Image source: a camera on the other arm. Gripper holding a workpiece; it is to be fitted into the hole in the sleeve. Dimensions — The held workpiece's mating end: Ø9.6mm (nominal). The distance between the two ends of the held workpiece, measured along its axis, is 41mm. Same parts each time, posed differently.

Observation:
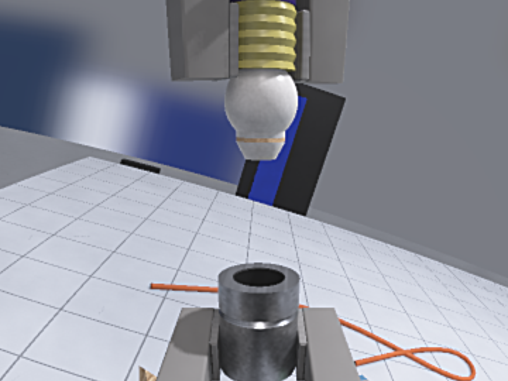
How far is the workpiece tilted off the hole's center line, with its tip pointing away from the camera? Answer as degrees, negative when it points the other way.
0
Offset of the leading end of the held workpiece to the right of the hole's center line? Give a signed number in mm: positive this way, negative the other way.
0
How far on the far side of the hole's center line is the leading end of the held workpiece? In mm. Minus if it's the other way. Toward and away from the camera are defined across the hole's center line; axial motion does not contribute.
0
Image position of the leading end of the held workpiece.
[260, 158]
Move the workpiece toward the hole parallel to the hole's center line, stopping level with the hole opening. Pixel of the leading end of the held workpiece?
[259, 276]
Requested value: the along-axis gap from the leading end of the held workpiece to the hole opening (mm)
26 mm

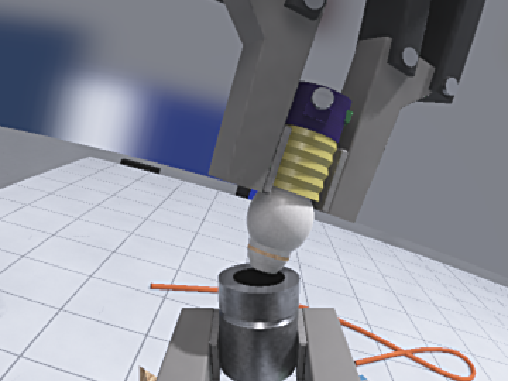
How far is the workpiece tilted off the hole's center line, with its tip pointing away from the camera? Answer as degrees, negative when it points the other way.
-9
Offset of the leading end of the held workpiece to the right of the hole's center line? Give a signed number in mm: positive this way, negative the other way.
1
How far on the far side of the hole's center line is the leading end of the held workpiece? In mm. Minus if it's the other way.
2
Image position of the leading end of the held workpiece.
[262, 268]
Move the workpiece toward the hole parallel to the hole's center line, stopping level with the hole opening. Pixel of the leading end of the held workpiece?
[262, 273]
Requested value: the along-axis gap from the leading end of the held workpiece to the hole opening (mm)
1 mm

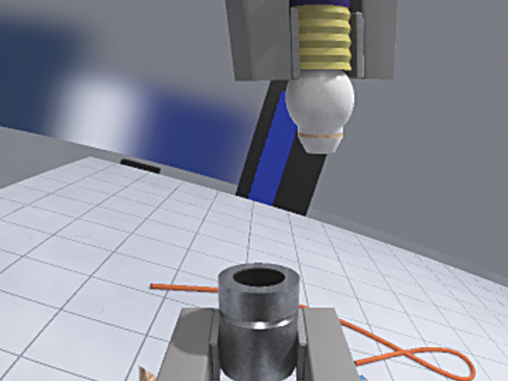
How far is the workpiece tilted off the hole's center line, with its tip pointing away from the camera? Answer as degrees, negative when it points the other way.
5
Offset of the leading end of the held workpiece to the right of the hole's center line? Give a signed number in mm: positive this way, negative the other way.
13
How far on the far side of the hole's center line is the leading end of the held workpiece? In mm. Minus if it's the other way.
8
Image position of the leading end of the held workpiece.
[320, 151]
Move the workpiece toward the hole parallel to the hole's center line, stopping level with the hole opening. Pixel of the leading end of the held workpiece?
[314, 266]
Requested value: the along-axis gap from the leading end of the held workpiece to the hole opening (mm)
27 mm

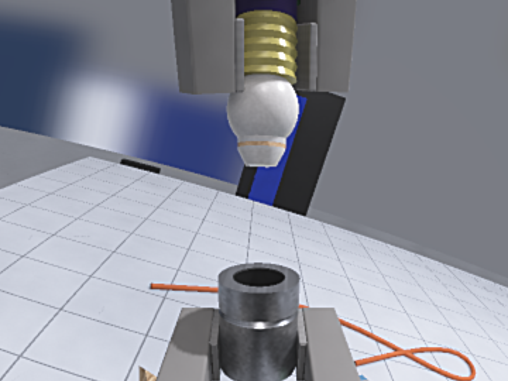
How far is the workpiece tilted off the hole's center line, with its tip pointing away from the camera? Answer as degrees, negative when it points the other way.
-12
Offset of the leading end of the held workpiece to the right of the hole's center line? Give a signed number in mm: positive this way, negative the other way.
0
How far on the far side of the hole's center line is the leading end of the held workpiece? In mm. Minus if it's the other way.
0
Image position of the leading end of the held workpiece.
[260, 165]
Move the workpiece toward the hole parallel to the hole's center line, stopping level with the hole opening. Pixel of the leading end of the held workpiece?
[259, 277]
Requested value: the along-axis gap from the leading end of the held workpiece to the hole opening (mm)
24 mm

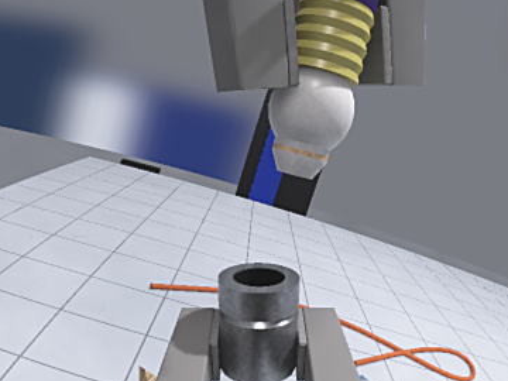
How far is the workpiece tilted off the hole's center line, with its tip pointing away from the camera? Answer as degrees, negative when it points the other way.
-6
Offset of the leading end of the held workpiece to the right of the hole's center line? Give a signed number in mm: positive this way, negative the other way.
6
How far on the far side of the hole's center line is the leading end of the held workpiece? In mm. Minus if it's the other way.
-14
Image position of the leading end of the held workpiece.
[294, 174]
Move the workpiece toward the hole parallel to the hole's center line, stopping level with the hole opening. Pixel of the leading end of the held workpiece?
[290, 304]
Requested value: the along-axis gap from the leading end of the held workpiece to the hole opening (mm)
25 mm

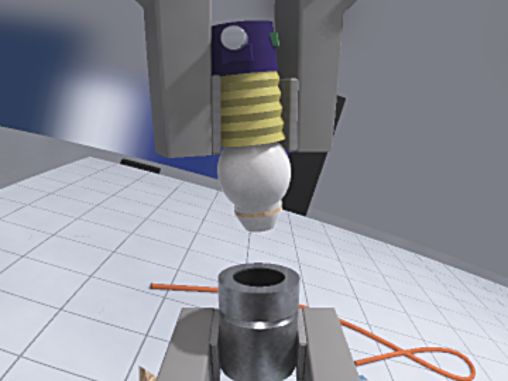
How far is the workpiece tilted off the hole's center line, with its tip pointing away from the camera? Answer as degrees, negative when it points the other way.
3
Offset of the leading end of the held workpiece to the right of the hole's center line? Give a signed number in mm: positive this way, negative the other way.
0
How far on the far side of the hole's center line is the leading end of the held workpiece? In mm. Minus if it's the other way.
-1
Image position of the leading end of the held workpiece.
[260, 227]
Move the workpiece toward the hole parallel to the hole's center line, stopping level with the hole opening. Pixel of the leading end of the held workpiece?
[259, 279]
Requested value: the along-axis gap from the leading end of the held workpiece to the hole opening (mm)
12 mm

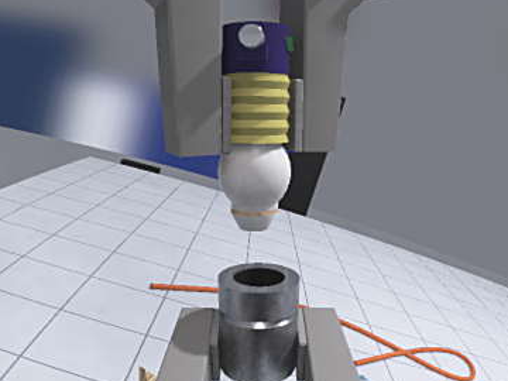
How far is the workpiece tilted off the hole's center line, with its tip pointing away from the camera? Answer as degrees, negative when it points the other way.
0
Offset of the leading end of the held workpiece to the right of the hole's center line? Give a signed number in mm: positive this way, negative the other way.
-1
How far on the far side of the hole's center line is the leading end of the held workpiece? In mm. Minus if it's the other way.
-1
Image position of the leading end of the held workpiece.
[253, 227]
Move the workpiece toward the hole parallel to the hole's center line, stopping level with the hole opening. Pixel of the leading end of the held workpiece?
[253, 278]
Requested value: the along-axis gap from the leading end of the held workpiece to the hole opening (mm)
11 mm

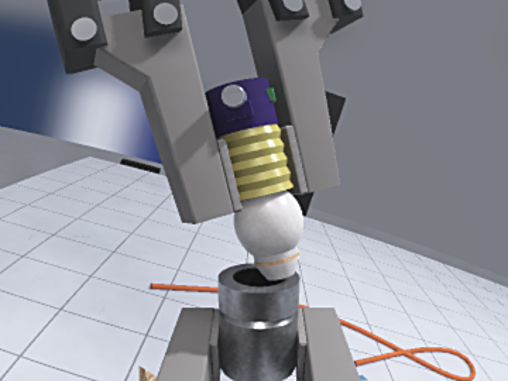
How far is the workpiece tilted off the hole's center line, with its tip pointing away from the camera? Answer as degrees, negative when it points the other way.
-7
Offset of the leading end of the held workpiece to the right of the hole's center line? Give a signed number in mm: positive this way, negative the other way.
5
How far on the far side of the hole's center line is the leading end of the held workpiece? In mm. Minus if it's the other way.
-1
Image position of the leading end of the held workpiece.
[280, 275]
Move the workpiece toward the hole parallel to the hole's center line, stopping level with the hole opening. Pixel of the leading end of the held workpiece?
[280, 279]
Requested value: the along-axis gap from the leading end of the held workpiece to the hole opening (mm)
1 mm
